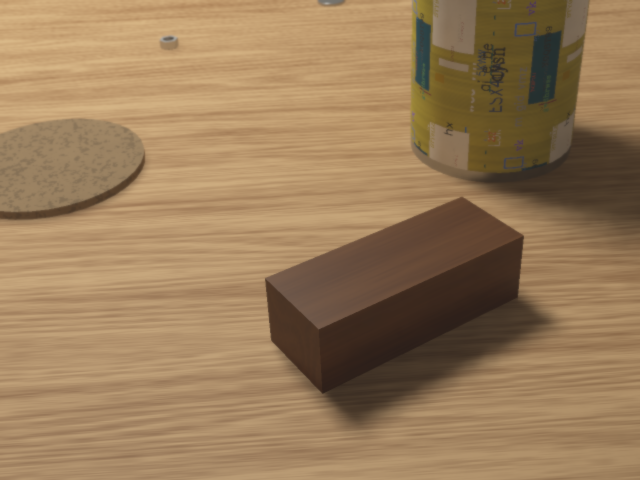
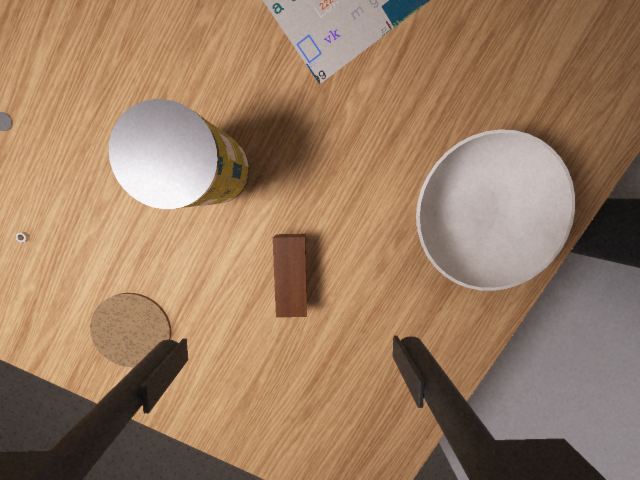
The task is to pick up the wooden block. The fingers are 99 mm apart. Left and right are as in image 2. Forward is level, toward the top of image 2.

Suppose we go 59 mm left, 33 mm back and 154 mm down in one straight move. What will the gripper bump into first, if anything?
Nothing
